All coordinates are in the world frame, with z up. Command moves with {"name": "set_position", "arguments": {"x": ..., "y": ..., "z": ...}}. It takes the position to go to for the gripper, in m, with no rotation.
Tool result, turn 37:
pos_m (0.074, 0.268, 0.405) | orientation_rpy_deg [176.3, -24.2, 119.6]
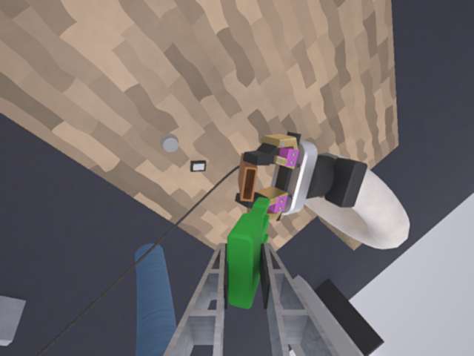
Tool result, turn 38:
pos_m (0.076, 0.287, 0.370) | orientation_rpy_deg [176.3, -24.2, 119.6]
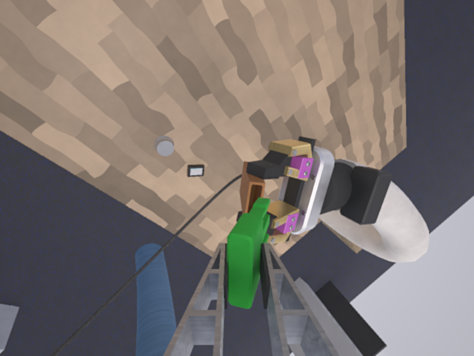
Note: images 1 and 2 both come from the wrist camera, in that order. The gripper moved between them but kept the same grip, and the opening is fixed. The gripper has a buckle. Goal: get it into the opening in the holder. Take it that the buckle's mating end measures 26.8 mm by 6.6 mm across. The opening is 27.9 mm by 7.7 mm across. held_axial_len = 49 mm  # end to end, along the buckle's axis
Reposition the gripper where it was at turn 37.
{"name": "set_position", "arguments": {"x": 0.074, "y": 0.268, "z": 0.405}}
